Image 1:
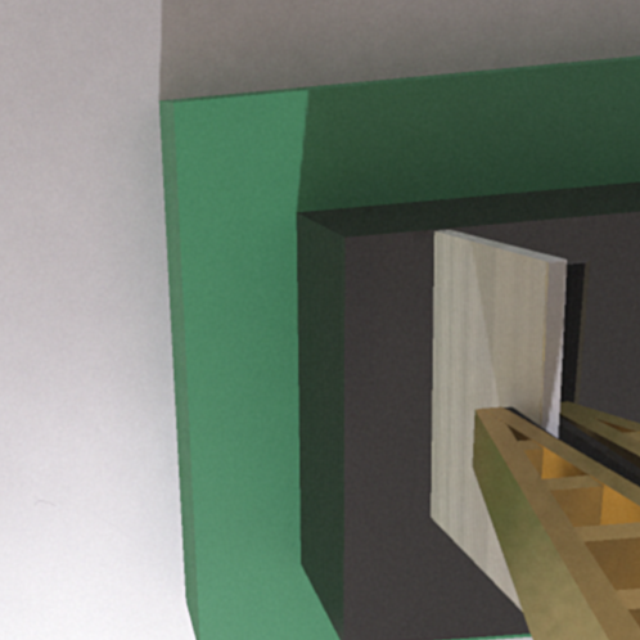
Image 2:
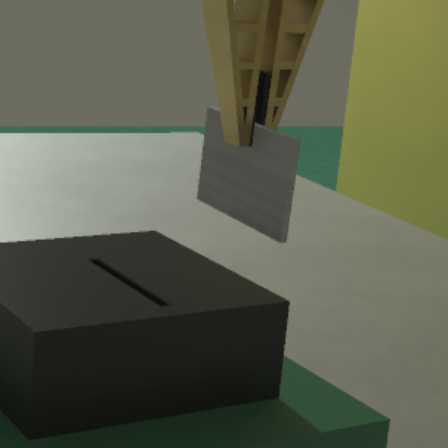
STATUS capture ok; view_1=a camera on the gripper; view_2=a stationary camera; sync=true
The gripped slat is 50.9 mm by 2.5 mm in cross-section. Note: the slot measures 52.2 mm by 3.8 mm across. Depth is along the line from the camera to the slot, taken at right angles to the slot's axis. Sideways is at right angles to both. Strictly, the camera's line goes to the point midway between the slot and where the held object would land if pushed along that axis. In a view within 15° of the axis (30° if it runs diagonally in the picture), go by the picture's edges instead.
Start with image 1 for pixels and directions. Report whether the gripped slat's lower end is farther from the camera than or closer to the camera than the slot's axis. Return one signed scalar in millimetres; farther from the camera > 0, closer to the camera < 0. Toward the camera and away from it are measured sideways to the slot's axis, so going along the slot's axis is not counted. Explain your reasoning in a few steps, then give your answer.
Image 1: leading end at (439, 378), slot at (567, 392)
Image 2: leading end at (239, 219), slot at (127, 280)
Let g be the gap along the axis, d the offset away from image 1's camera, and s the offset downward in image 1
s ≈ 10.5 mm
In image 1 it looks -16.8 mm out along the axis: 0.57 g + 0.82 d - 0.04 s = -16.8
In image 2 it looks 24.6 mm out along the axis: 0.95 g + 0.04 d + 0.31 s = 24.6
Solving: g = 24.0 mm, d = -36.7 mm
Answer: -36.7
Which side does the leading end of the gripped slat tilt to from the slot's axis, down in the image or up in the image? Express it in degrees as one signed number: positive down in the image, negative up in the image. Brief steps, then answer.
Leading end at (439, 378)
10 mm back along its center line: (465, 395)
If it were straight, that would be at (465, 398)
The difference has a component of 2.3 px up in the image
At about 6.38 px/mm, that's 2.3 / 6.38 = 0.4 mm
Its tail end leans asin(0.4 / 10) = 2° that way, so its leading end points down in the image
Answer: 2
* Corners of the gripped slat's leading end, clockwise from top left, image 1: (434, 231), (449, 229), (445, 515), (430, 516)
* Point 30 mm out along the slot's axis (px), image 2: (134, 198)
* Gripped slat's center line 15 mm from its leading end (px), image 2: (244, 178)
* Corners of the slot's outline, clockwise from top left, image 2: (89, 259), (98, 258), (171, 304), (161, 305)
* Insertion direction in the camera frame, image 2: [-0.06, 0.97, 0.22]
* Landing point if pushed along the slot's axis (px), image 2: (232, 284)
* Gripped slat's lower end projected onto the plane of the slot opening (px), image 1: (390, 341)
